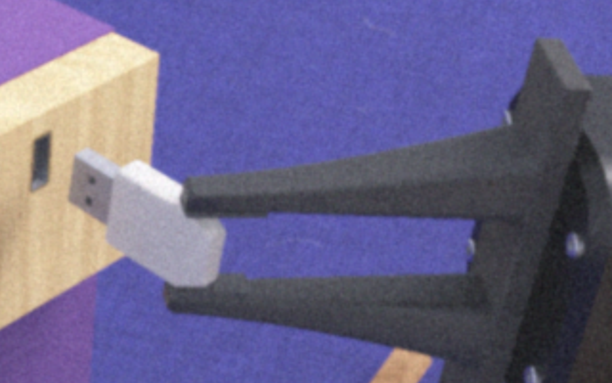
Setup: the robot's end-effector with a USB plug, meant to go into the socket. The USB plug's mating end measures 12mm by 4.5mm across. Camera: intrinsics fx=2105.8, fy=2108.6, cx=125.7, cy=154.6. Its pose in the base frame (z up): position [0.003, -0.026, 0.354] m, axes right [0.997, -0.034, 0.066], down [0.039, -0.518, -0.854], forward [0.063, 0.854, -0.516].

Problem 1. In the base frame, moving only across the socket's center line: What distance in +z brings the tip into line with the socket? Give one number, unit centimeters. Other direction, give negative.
0.00
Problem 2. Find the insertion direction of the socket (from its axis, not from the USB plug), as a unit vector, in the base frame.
[-0.73, 0.68, 0.00]
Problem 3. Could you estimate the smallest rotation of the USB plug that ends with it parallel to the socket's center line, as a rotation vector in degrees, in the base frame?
[-3, -4, -1]
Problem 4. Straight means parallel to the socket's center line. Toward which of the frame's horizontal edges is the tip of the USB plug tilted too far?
Toward the top edge
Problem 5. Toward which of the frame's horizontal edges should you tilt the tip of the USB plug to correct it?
Toward the bottom edge
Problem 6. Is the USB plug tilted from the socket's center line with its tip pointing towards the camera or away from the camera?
Towards
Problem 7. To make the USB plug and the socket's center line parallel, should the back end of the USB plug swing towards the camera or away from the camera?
Towards
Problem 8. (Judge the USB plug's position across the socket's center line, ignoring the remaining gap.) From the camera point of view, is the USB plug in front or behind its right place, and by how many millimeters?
Behind, 1.5 mm
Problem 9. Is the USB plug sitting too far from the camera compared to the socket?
Yes
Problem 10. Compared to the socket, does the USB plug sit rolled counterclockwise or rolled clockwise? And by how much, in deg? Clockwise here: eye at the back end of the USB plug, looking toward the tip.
0 deg
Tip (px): (77, 174)
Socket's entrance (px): (40, 161)
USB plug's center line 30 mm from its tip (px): (187, 242)
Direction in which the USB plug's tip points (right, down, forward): [-0.75, -0.45, 0.48]
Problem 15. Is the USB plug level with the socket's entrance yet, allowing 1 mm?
No
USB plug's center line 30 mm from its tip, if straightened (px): (188, 232)
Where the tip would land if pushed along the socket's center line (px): (47, 158)
